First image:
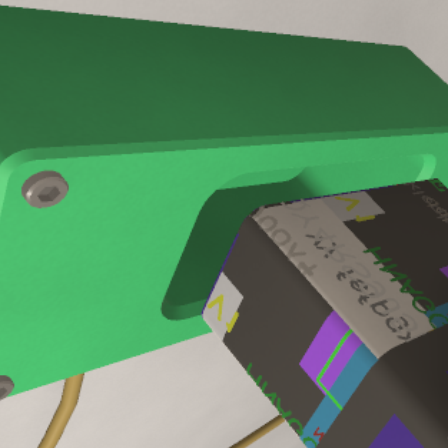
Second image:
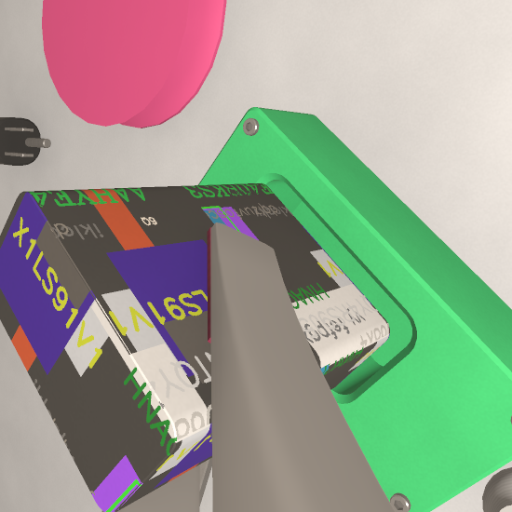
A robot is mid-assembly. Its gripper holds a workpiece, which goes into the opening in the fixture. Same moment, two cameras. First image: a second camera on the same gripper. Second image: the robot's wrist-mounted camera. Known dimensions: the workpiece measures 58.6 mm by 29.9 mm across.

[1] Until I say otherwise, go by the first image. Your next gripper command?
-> It's lined up and straight, so push it straight in.
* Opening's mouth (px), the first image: (315, 230)
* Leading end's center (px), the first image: (332, 241)
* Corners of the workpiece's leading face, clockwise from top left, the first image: (248, 206), (444, 176), (388, 265), (194, 323)
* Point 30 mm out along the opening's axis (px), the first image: (406, 329)
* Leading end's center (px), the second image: (292, 283)
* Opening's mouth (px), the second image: (303, 285)
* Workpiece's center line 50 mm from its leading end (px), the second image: (170, 316)
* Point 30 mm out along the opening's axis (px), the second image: (241, 302)
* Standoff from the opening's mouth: 4.2 mm
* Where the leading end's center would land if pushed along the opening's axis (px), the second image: (300, 281)
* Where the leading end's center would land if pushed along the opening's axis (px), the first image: (320, 228)
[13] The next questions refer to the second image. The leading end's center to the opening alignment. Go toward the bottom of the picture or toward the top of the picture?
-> Down
